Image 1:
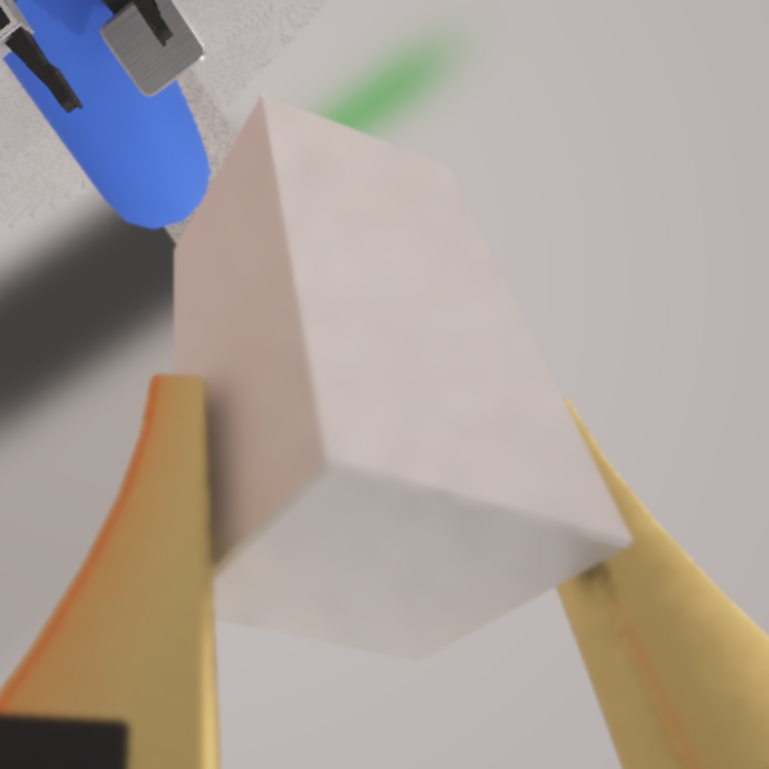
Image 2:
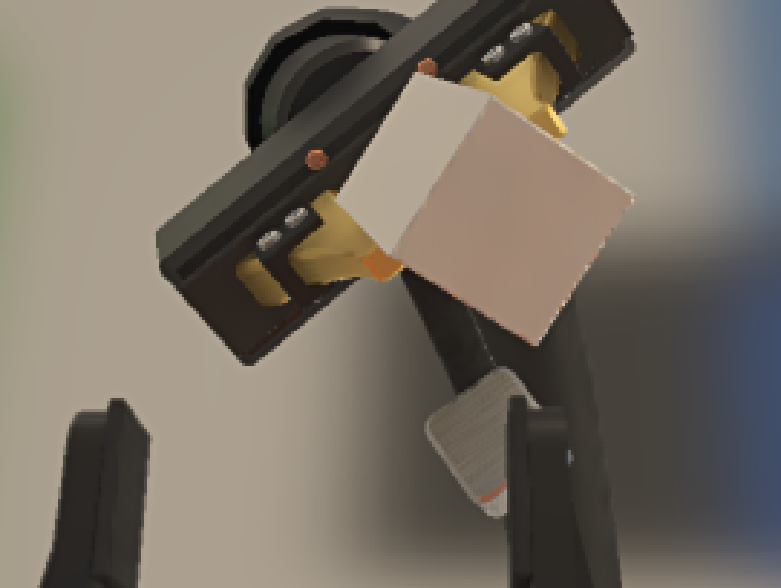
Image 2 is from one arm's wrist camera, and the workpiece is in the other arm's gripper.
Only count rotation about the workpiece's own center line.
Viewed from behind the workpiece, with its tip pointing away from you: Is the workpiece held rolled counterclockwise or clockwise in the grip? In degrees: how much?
19 degrees clockwise
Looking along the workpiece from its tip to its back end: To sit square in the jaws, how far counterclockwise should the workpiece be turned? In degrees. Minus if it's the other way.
-19
